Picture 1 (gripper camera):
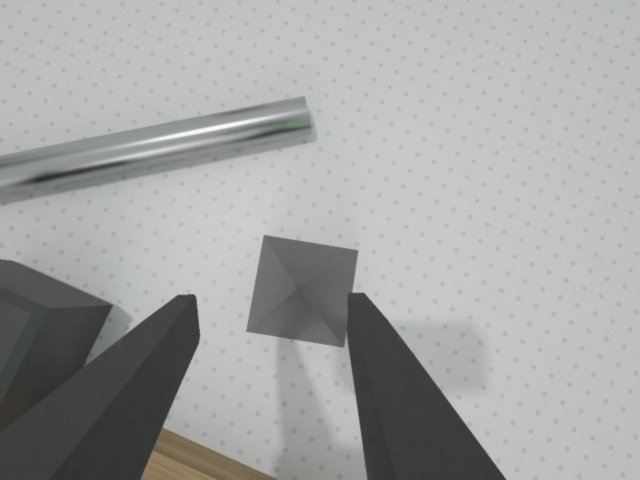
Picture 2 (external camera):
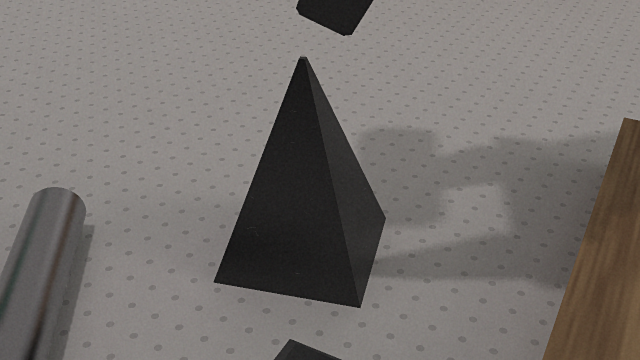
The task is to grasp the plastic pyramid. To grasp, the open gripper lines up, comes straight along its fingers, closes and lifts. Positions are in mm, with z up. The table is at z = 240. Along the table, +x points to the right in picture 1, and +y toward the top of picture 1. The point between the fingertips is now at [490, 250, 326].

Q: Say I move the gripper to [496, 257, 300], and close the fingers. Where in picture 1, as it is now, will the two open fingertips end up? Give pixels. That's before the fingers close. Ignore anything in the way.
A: [242, 288] and [360, 287]

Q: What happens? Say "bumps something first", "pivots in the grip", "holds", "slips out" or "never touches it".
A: holds

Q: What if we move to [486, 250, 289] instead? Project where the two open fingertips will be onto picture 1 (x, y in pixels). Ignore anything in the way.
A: [218, 310] and [328, 309]

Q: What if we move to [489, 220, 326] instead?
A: [189, 437] and [344, 434]
